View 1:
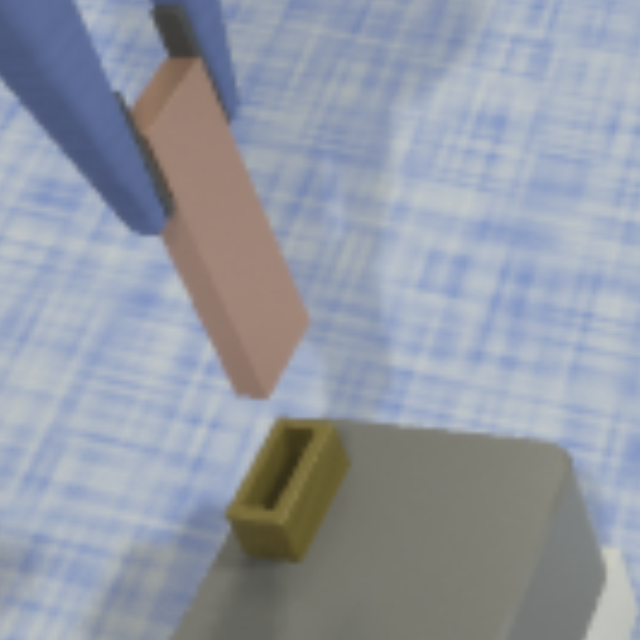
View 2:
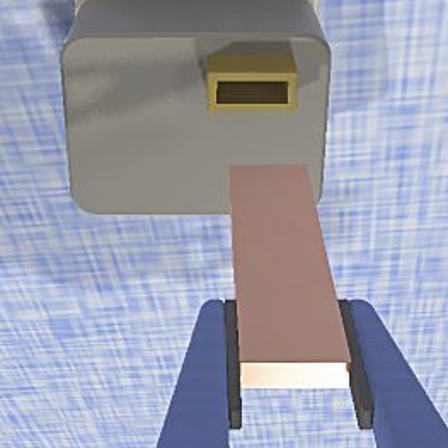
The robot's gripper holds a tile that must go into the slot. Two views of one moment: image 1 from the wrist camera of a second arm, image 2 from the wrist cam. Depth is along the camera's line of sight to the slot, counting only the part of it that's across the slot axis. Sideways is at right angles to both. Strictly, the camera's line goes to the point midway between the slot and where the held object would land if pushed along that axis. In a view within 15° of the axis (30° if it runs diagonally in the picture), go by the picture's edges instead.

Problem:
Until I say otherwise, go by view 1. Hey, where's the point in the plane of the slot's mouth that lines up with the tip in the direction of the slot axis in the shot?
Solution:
(322,463)

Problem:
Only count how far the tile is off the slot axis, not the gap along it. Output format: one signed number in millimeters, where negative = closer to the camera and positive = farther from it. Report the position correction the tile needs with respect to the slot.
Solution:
4

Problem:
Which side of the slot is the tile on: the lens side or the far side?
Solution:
the lens side

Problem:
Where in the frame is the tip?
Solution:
(274,359)

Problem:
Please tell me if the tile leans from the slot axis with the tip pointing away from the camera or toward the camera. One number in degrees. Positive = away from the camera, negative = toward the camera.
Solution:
1

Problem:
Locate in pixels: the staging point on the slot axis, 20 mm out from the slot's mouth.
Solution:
(243,394)

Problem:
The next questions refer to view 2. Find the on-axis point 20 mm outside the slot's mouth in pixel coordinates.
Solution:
(257,129)

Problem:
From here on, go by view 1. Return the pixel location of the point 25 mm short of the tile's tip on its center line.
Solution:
(228,255)

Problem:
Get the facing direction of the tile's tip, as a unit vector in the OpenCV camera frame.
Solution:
[0.25, 0.70, 0.67]

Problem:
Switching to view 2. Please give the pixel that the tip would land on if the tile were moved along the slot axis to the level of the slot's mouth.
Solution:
(259,118)

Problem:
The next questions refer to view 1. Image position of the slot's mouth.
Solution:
(279,467)

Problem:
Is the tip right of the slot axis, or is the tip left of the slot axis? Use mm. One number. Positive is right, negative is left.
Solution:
8

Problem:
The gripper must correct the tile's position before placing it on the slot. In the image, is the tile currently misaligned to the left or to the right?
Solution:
To the right

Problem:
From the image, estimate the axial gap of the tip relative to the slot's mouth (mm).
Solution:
28

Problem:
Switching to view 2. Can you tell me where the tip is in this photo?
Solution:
(267,175)

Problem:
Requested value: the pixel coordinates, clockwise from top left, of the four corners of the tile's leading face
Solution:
(229,164), (306,164), (305,185), (228,185)

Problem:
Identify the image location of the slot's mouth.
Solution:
(252,92)

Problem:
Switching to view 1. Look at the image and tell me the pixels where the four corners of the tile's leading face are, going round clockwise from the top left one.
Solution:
(280,319), (311,322), (268,401), (237,397)

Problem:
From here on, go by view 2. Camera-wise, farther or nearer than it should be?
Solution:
Farther

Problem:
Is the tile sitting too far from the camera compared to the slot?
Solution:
Yes
